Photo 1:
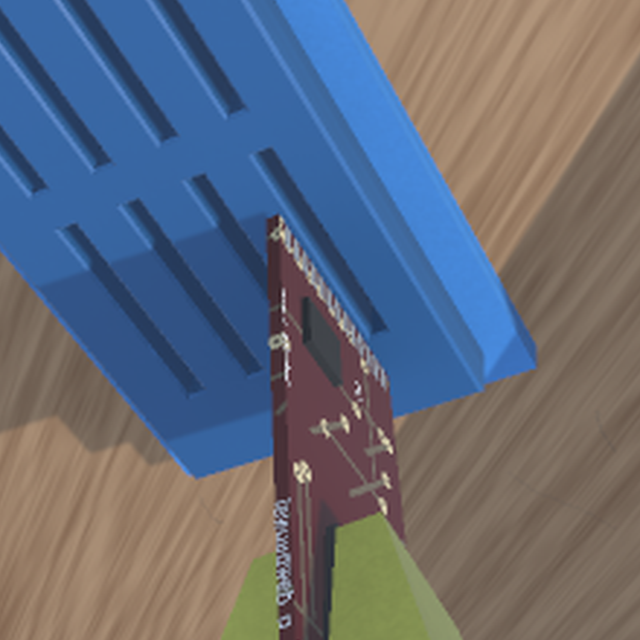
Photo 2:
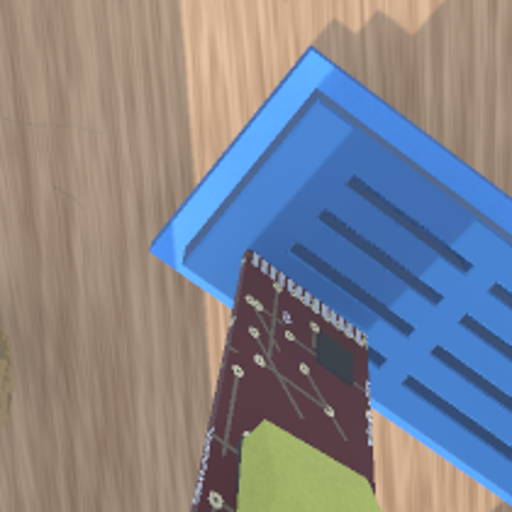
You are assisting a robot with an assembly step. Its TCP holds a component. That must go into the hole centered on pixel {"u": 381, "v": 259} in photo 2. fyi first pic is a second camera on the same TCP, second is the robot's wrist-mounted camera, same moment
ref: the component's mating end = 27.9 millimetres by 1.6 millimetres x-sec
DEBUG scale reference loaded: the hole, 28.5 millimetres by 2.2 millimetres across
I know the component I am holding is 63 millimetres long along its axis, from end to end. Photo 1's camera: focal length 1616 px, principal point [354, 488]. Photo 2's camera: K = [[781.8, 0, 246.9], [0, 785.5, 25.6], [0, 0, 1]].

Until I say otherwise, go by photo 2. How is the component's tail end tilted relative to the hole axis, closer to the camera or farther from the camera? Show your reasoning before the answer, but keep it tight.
Tip at [305, 294]
30 mm back along its center line: [297, 416]
If it were straight, that would be at [315, 406]
The difference has a component of 8.4 px farther from the camera
At about 5.91 px/mm, that's 8.4 / 5.91 = 1.4 mm
Its tail end leans asin(1.4 / 30) = 3° that way, so its tip points closer to the camera
Final answer: farther
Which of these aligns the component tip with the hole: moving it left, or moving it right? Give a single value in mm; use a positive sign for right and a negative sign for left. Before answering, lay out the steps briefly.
Tip at [305, 294], hole at [381, 259]
Gap along the axis ≈ 0.6 mm
Pushed straight in, it lands at [305, 292]
Its miss has a component of 81.1 px left
Scale that way ≈ 5.41 px/mm
Offset = 81.1 / 5.41 = 15.0 mm
Final answer: 15.0
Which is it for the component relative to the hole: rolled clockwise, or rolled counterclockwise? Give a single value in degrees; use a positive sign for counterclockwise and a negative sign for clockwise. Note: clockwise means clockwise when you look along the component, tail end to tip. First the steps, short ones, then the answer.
Across its tip, its midline runs from [246, 250] to [363, 337]
Matched to the hole, that would run from [246, 250] to [364, 337]
So it's rolled about 0°
Final answer: 0
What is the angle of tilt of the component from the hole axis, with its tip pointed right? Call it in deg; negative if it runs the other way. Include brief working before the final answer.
Tip at [305, 294]
30 mm back along its center line: [297, 416]
If it were straight, that would be at [315, 406]
The difference has a component of 19.5 px left
At about 6.71 px/mm, that's 19.5 / 6.71 = 2.9 mm
Its tail end leans asin(2.9 / 30) = 6° that way, so its tip points right
Final answer: 6
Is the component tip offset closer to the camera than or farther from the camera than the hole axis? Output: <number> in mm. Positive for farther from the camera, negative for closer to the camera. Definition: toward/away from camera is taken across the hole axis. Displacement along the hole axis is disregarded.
4.2
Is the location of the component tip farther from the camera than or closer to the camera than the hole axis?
farther
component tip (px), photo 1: [330, 300]
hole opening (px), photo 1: [195, 293]
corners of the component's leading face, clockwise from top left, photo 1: [265, 218], [278, 212], [388, 375], [376, 380]
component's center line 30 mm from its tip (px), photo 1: [343, 492]
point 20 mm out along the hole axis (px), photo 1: [174, 418]
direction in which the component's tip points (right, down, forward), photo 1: [-0.06, -0.73, 0.68]
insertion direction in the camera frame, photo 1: [0.05, -0.75, 0.66]
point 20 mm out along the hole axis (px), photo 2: [399, 322]
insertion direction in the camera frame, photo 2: [0.02, -0.22, 0.98]
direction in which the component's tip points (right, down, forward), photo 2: [0.11, -0.28, 0.95]
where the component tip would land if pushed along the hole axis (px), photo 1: [330, 297]
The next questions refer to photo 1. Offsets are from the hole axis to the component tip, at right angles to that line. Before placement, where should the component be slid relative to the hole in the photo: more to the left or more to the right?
It should be slid more to the left.
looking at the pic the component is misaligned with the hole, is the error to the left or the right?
to the right
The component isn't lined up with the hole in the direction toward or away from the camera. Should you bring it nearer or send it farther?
Farther
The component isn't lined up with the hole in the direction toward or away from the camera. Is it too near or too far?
Too near
